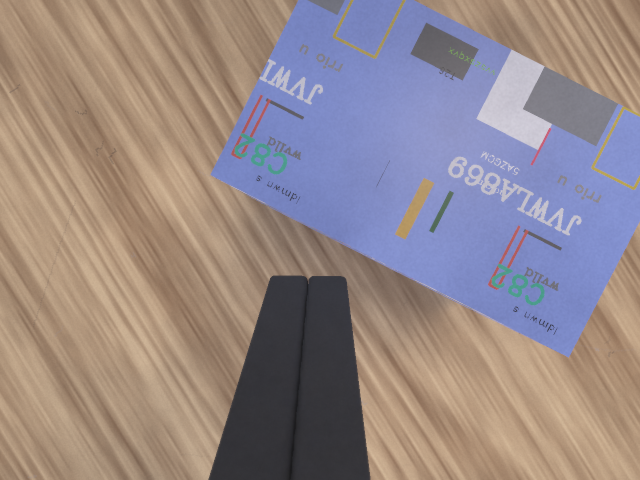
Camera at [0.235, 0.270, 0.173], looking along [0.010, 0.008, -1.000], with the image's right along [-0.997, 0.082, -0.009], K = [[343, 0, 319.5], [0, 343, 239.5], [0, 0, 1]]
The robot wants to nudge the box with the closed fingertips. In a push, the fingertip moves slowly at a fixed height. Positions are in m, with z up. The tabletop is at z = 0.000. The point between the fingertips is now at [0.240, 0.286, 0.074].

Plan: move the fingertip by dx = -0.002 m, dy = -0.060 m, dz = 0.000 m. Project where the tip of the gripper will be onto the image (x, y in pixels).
[297, 85]

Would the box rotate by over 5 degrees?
Yes.
